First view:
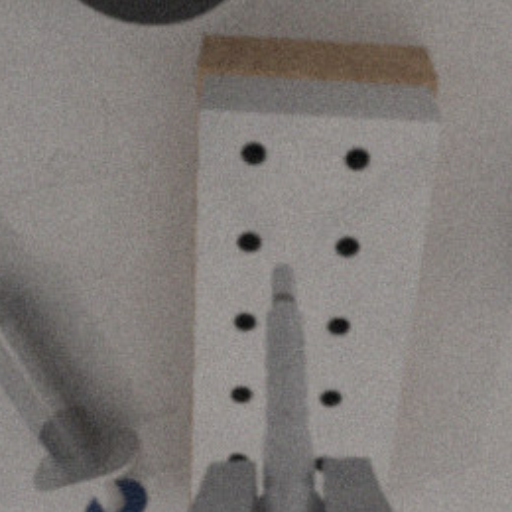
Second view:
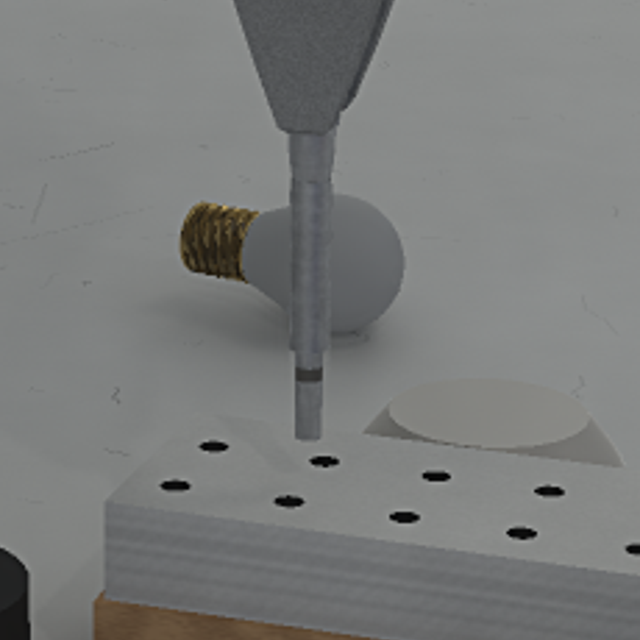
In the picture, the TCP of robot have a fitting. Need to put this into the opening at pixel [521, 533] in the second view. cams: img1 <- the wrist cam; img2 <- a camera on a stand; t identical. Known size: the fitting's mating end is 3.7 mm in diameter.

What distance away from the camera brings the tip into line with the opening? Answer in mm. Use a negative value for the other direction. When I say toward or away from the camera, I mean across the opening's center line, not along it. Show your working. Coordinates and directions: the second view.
The second view: tip at (308, 437), opening at (521, 533)
The first view: tip at (283, 272), opening at (241, 394)
Let g be the gap along the axis, d the offset away from the second view's camera, and s the offset to the right in the second view
s ≈ -29.6 mm
In the second view it looks 11.7 mm out along the axis: 0.93 g + 0.38 d + 0.01 s = 11.7
In the first view it looks 5.8 mm across the axis (right is positive): 0.97 d + 0.25 s = 5.8
Solving: g = 7.3 mm, d = 13.6 mm
Answer: -13.6

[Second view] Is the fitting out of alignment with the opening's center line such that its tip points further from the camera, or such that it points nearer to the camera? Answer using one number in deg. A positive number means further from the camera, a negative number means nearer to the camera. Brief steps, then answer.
Tip at (308, 437)
30 mm back along its center line: (310, 226)
If it were straight, that would be at (313, 227)
The difference has a component of 0.7 px further from the camera
At about 2.18 px/mm, that's 0.7 / 2.18 = 0.3 mm
Its rear end leans asin(0.3 / 30) = 1° that way, so its tip points nearer to the camera
Answer: -1

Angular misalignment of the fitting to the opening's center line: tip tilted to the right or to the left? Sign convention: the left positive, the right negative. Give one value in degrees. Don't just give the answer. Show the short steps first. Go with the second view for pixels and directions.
Tip at (308, 437)
30 mm back along its center line: (310, 226)
If it were straight, that would be at (313, 227)
The difference has a component of 2.5 px to the left
At about 7.47 px/mm, that's 2.5 / 7.47 = 0.3 mm
Its rear end leans asin(0.3 / 30) = 1° that way, so its tip points to the right
Answer: -1

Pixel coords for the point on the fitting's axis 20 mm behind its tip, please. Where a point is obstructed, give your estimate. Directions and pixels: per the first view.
(285, 347)

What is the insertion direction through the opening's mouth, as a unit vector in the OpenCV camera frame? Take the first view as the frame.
[-0.01, -0.51, 0.86]

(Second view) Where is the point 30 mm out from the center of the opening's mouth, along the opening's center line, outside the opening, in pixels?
(532, 322)

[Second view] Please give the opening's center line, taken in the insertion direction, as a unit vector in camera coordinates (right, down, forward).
[-0.05, 0.92, 0.38]

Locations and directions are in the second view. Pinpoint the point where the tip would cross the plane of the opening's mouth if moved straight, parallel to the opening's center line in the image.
(306, 488)

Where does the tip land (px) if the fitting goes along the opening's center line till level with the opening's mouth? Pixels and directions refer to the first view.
(282, 247)

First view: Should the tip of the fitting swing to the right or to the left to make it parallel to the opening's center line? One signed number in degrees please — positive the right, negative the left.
0
